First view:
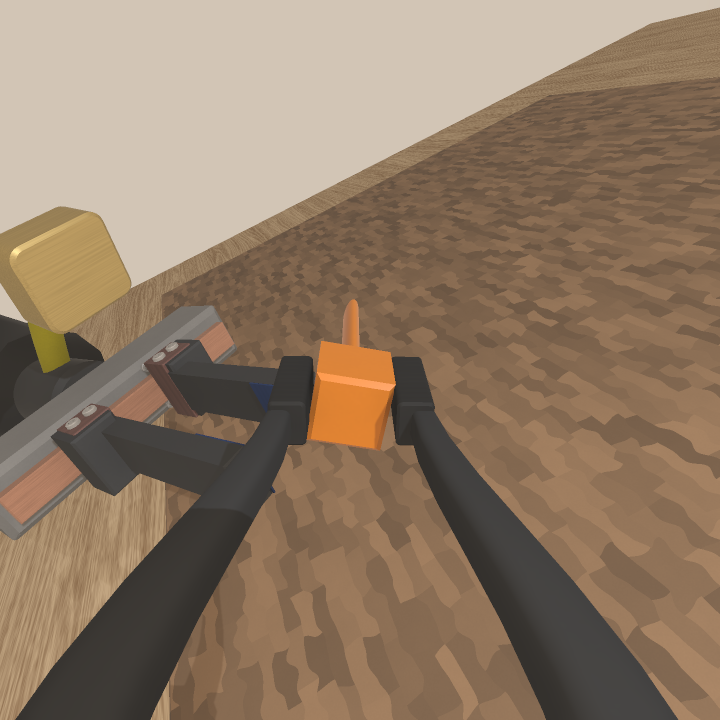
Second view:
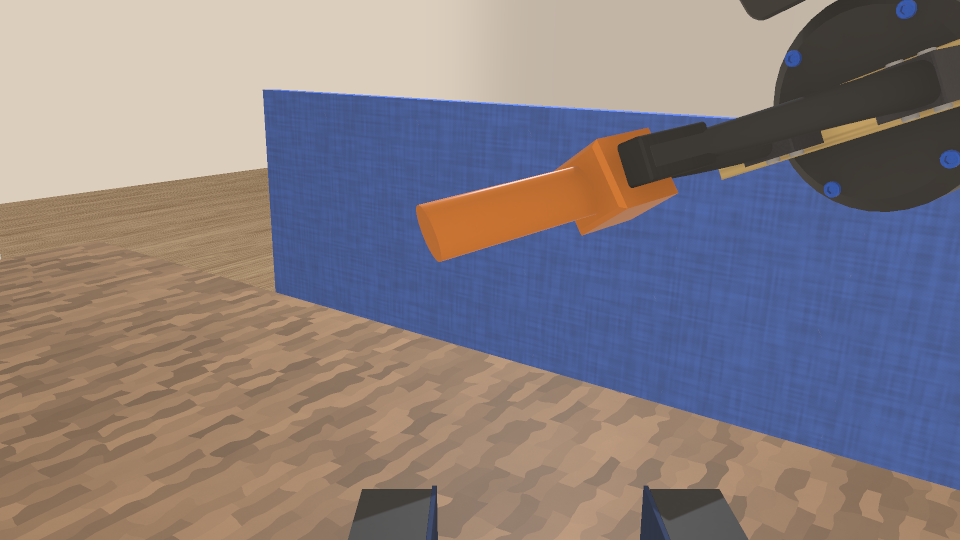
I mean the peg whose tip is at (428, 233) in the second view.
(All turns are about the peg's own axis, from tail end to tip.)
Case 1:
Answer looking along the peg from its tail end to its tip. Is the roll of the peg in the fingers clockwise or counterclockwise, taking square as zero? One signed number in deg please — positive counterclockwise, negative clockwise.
-10
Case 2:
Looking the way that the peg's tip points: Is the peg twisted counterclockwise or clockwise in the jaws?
Clockwise
